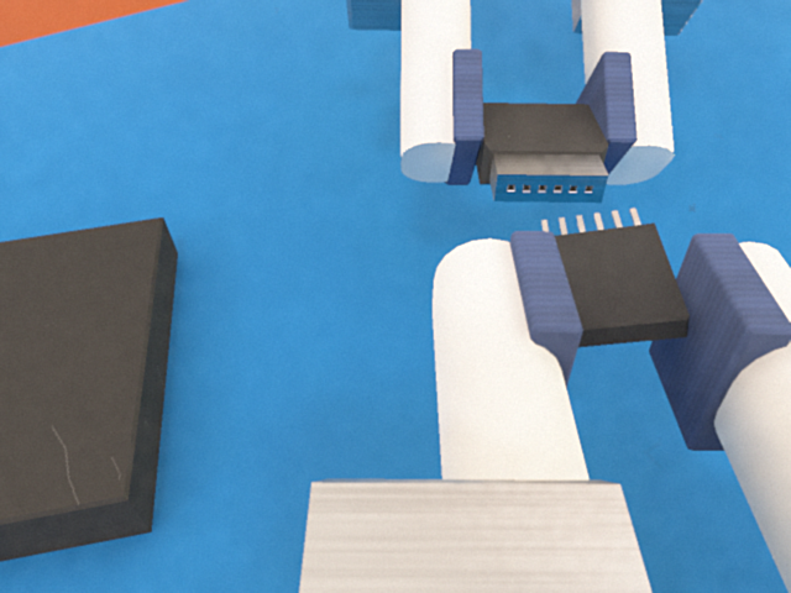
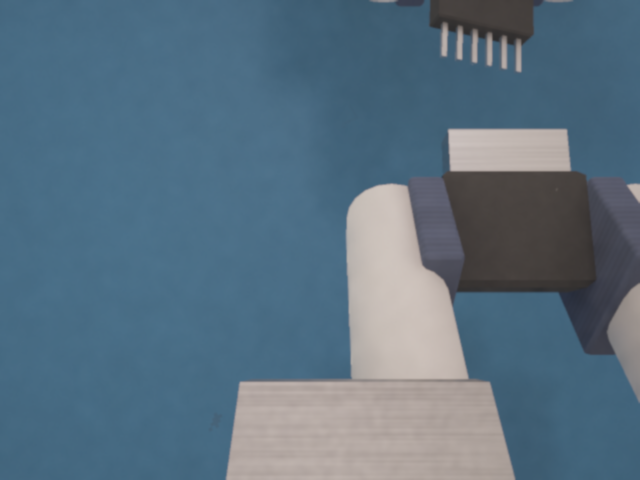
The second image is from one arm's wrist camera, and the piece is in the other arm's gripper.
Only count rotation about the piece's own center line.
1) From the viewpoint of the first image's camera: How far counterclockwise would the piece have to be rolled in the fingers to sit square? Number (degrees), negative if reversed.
-13
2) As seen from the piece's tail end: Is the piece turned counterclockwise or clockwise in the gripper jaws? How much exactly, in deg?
Counterclockwise, 13 deg
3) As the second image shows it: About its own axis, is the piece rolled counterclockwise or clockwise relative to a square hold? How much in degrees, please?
Clockwise, 13 deg
